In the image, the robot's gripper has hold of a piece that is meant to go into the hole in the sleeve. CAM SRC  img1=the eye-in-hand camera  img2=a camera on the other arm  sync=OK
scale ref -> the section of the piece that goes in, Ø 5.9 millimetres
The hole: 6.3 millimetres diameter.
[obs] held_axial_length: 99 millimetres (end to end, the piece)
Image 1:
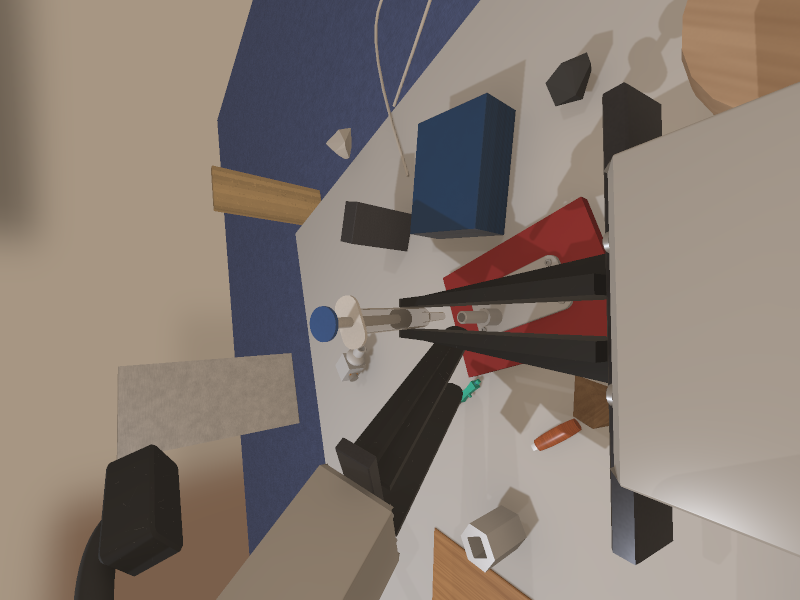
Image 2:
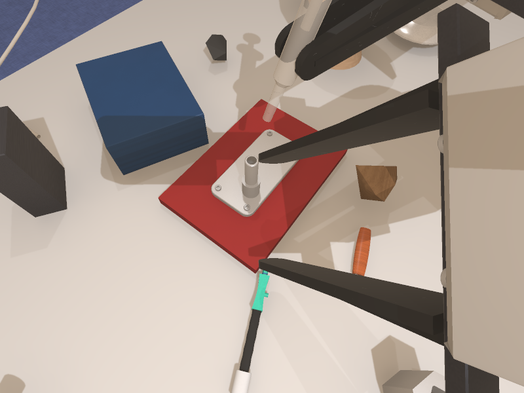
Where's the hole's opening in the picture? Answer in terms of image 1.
(461, 317)

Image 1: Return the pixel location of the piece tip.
(441, 315)

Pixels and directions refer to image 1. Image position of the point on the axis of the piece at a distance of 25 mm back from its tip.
(421, 317)

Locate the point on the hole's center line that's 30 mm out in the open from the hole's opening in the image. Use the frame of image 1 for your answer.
(429, 317)

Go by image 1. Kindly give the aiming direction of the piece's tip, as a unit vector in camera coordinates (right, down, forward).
[0.54, -0.01, 0.84]

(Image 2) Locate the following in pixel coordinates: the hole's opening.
(251, 160)

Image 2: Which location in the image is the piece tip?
(266, 119)

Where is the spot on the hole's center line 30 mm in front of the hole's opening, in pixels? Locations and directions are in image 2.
(252, 127)

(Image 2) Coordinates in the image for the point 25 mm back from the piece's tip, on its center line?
(283, 78)

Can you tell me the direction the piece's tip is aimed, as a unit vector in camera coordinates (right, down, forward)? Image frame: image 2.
[-0.31, 0.59, 0.74]

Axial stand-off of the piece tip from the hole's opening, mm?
29.1 mm

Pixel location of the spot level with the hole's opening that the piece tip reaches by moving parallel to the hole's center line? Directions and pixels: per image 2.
(263, 151)

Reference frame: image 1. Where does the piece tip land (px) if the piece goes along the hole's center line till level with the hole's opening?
(473, 315)

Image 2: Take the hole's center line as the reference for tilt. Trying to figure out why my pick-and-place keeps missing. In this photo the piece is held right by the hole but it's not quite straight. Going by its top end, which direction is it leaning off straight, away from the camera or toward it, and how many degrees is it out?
Away from the camera, 11°

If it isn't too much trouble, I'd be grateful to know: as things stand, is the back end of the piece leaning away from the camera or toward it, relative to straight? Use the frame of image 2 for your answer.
Away

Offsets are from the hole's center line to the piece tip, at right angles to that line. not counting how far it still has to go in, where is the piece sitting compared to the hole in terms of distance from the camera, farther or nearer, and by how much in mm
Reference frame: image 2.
farther, 7.2 mm

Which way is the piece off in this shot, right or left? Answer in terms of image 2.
It's off to the right.

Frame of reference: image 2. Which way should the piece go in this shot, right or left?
It should go left.

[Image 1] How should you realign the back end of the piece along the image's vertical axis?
Tilt it up

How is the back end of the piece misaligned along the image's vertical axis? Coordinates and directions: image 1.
Tilted down
